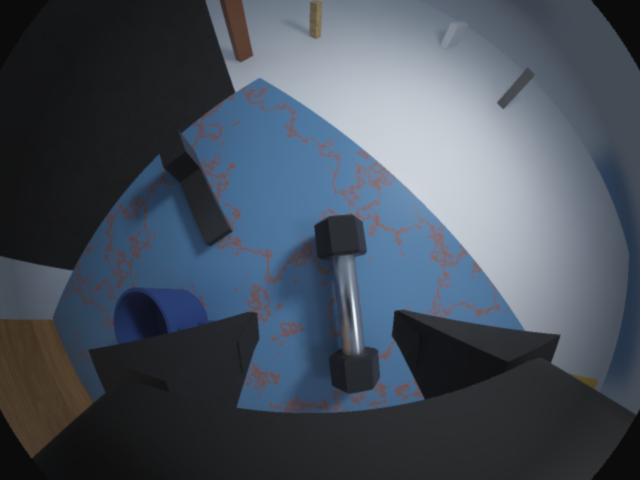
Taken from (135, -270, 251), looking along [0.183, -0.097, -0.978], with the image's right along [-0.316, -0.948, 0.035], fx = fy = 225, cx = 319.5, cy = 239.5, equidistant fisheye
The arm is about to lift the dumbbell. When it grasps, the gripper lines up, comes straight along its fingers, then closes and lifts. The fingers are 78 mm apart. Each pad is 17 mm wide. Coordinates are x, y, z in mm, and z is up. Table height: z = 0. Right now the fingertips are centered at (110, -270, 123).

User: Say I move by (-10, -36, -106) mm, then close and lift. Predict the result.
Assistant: It's held firmly, and lifts cleanly.

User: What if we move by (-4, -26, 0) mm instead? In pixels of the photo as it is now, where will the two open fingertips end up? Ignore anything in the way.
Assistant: (303, 320) and (430, 312)

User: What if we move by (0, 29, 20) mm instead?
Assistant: (200, 343) and (352, 351)

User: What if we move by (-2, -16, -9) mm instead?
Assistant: (287, 319) and (411, 314)

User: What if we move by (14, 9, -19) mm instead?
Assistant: (246, 305) and (364, 305)
